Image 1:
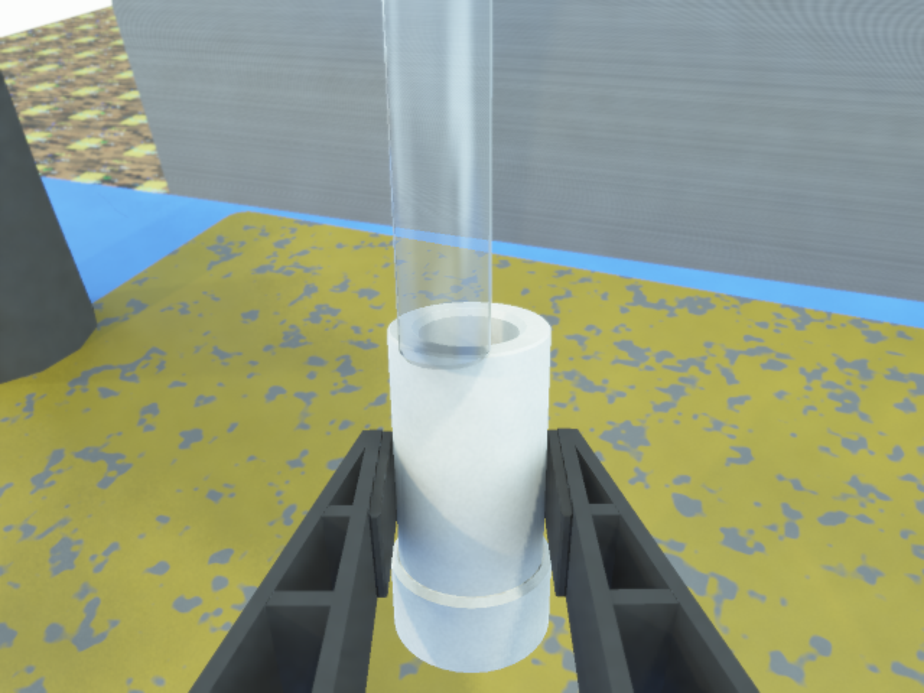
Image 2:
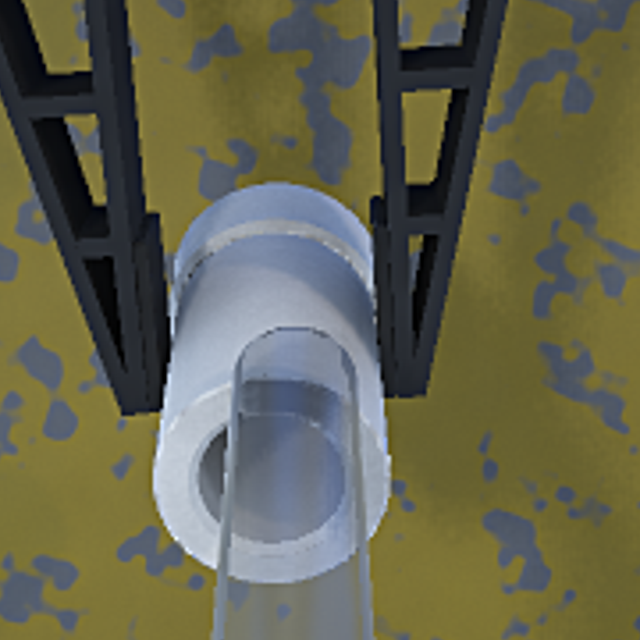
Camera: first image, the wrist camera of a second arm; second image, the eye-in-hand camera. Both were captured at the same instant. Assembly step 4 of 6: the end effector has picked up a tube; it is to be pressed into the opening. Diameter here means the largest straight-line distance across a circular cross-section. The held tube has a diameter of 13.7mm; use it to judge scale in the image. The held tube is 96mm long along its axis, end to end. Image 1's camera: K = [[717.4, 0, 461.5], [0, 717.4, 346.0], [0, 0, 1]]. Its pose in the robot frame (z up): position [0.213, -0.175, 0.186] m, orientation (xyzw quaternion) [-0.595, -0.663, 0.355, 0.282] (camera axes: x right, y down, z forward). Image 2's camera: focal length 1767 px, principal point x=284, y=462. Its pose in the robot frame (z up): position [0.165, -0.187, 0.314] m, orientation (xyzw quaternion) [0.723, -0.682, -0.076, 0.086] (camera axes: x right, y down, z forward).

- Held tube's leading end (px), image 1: x=445, y=353
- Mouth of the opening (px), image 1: x=469, y=325
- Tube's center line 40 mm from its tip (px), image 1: x=438, y=64
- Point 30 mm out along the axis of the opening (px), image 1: x=467, y=138
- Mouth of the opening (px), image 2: x=271, y=484
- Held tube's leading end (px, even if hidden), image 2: x=294, y=379
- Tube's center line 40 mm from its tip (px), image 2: x=293, y=572
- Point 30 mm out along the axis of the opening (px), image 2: x=267, y=632
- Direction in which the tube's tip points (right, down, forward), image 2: [0.01, -0.47, 0.88]
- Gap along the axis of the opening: 0.000 m
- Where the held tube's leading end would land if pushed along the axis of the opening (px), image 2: x=294, y=378
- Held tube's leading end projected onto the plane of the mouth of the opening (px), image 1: x=445, y=355

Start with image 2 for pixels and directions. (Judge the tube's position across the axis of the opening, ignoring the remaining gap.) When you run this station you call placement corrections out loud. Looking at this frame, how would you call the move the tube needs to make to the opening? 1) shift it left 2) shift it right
1

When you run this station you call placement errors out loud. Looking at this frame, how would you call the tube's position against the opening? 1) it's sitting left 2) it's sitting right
2

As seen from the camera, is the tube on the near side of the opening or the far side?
near

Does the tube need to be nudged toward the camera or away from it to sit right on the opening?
Away from it
